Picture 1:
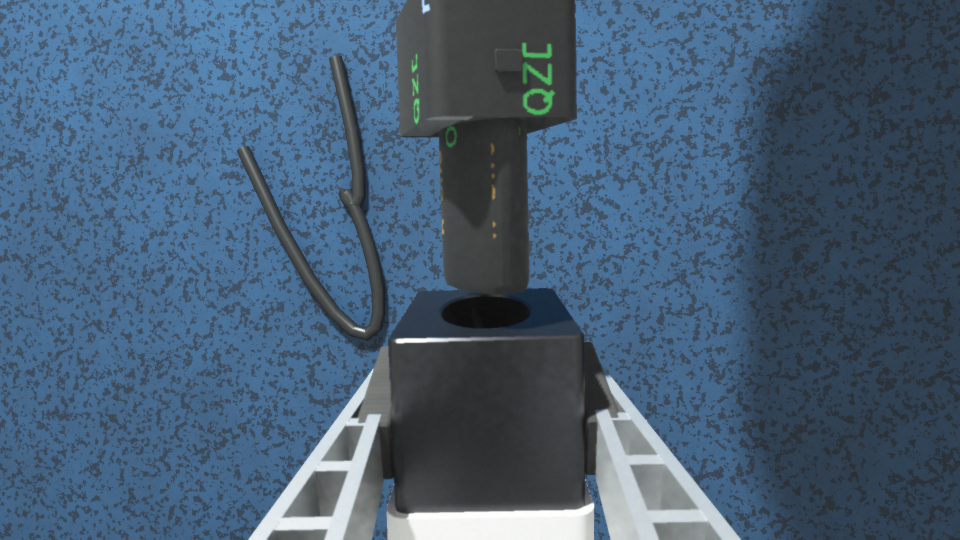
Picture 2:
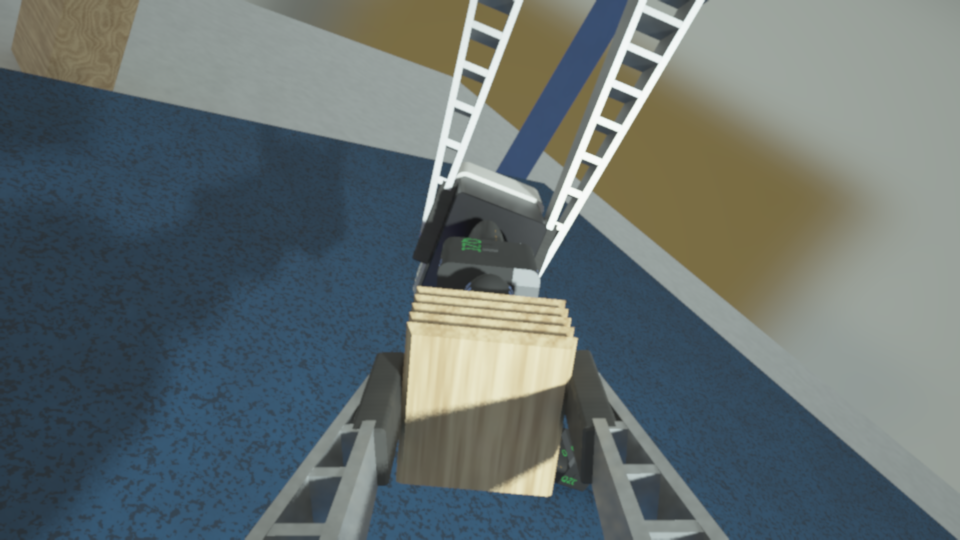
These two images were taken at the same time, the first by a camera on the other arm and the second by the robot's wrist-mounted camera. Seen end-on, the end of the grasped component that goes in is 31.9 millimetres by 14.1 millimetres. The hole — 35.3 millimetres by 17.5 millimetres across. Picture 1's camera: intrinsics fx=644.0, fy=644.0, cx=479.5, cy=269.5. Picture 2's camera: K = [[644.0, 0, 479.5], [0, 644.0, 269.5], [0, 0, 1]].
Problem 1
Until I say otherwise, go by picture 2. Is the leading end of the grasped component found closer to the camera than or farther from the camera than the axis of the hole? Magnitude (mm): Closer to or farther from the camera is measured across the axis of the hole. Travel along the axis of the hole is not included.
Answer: Closer, 5 mm

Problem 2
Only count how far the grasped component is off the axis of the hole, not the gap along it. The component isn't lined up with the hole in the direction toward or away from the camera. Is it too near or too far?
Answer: Too near

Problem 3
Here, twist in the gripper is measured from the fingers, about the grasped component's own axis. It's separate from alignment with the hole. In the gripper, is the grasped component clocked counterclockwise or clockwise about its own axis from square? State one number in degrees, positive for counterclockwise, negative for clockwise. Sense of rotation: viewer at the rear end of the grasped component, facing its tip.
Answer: -6

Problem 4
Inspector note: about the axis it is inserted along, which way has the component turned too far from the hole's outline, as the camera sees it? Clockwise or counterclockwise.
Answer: counterclockwise

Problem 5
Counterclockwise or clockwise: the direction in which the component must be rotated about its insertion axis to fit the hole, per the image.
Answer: clockwise

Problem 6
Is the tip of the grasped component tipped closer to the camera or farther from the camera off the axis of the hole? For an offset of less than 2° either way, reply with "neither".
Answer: neither

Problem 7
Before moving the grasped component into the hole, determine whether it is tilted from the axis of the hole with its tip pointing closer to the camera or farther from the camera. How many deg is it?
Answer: Closer, 1°

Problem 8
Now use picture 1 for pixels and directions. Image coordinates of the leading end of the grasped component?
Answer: (484,283)

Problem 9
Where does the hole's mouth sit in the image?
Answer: (485,308)

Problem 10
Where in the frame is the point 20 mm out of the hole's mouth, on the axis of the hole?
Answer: (483,208)

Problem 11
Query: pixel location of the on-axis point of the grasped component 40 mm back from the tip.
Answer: (478,65)

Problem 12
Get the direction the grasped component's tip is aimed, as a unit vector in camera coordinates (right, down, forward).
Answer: [0.03, 0.99, 0.11]

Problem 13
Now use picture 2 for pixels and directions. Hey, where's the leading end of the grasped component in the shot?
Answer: (483,265)

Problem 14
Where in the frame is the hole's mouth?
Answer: (476,275)

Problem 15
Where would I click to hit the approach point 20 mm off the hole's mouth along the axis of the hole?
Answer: (475,296)

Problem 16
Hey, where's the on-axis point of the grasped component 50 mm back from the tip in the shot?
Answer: (482,329)

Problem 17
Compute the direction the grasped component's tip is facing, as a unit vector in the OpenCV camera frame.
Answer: [0.01, -0.33, 0.94]

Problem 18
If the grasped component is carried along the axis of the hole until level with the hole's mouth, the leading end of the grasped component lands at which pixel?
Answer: (483,260)

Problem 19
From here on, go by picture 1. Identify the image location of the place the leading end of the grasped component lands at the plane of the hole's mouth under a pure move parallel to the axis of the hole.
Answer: (485,314)

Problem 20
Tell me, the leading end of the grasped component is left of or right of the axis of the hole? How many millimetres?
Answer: 0 mm
